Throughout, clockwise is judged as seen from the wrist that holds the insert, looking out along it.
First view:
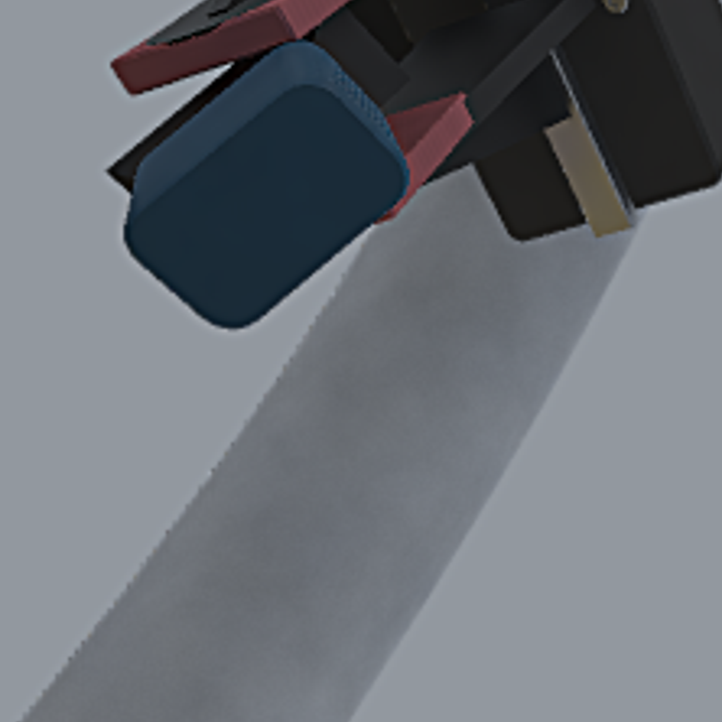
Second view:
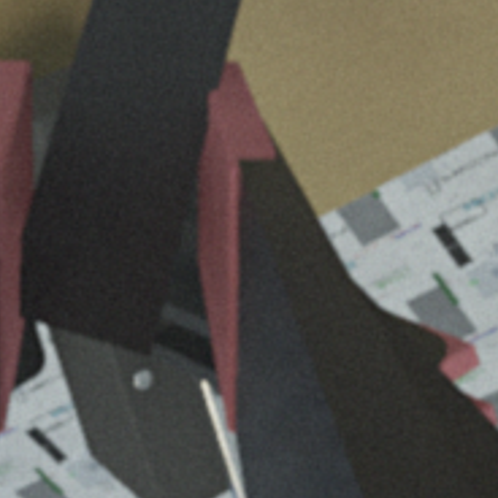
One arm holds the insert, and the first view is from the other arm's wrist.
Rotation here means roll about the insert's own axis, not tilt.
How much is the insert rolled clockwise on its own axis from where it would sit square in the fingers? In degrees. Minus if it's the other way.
15.7

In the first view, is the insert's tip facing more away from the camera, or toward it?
toward

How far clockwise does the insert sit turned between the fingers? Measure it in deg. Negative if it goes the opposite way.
15.7

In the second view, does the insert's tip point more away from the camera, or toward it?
away
